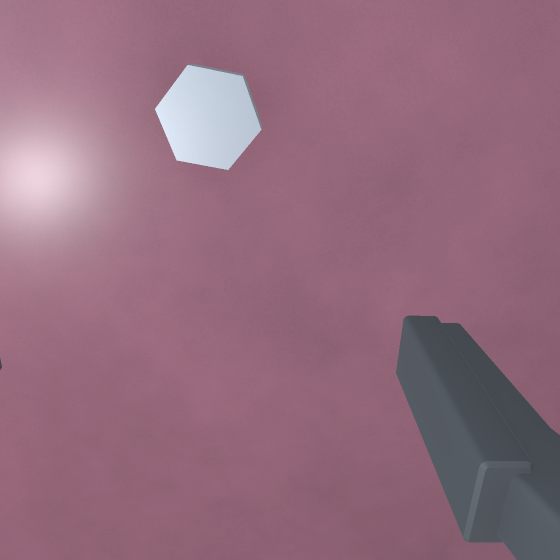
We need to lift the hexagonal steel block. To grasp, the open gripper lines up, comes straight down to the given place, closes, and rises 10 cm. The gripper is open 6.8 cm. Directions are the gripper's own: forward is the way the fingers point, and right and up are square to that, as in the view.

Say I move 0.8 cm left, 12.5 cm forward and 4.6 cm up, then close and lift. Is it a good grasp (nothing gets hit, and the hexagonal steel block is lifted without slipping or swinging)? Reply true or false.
false
